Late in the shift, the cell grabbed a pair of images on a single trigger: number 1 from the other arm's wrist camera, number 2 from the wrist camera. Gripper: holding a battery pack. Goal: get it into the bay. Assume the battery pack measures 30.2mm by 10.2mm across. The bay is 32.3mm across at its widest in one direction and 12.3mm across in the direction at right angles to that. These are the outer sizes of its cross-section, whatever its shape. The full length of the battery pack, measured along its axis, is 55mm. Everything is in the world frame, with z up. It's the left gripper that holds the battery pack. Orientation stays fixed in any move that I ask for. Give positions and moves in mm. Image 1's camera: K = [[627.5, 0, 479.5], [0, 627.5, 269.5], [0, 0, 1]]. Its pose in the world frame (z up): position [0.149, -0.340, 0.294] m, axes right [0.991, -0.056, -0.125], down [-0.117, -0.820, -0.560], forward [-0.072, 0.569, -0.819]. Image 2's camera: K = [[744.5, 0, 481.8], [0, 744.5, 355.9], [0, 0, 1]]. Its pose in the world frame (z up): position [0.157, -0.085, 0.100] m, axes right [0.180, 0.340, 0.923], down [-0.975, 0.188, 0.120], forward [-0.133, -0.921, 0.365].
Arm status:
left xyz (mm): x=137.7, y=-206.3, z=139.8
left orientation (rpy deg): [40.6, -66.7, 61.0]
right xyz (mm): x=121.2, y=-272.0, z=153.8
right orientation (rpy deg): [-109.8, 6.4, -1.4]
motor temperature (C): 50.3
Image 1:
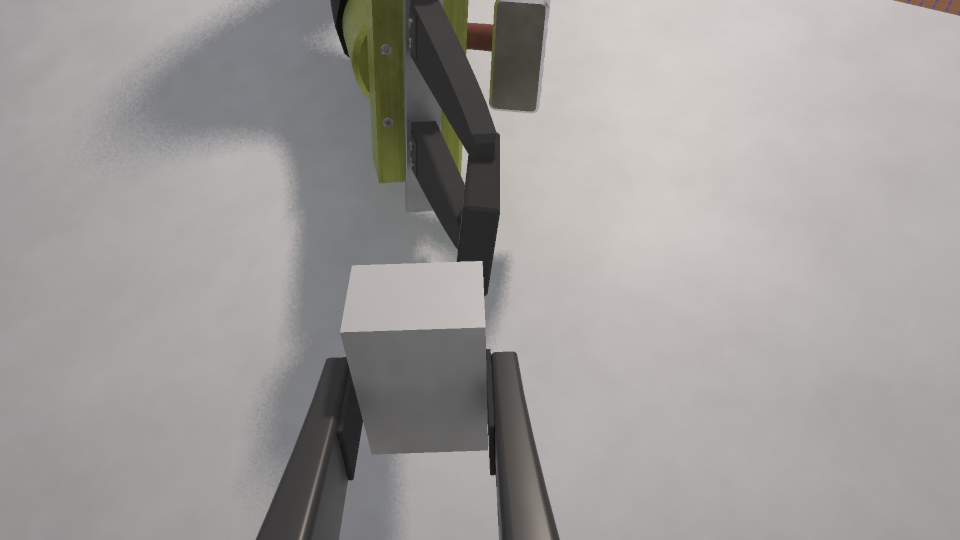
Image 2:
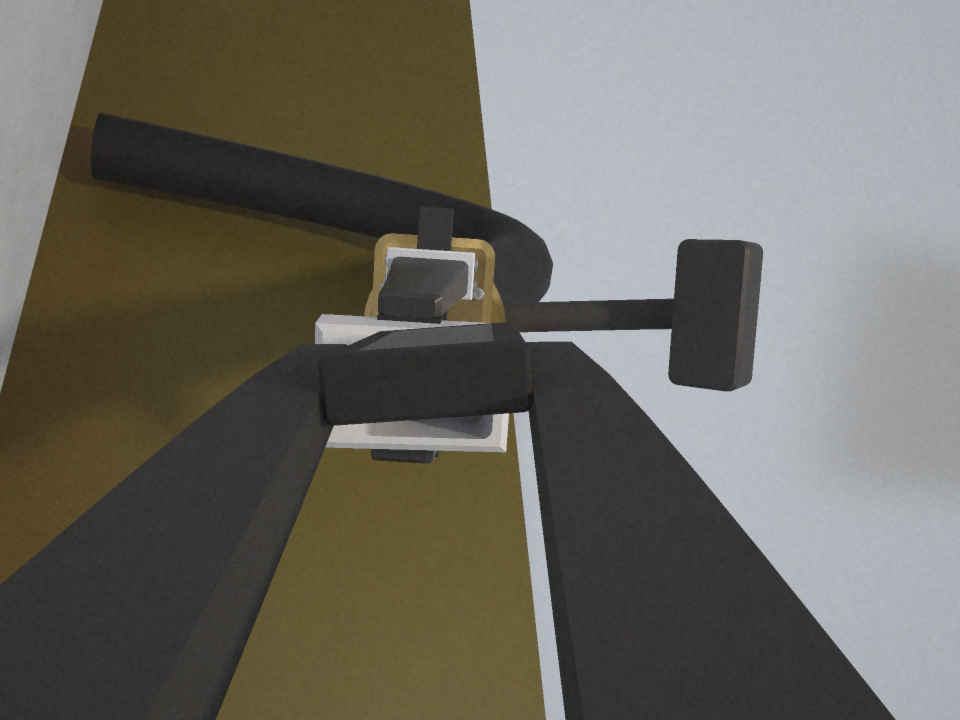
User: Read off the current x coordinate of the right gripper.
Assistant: 121.2 mm

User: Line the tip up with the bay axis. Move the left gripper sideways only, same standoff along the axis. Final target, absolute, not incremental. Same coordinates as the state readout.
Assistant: x=118.4, y=-206.1, z=140.6

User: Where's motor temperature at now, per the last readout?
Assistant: 50.3 C

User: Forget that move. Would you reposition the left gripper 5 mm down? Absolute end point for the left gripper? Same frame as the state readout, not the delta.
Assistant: x=137.7, y=-206.3, z=134.8
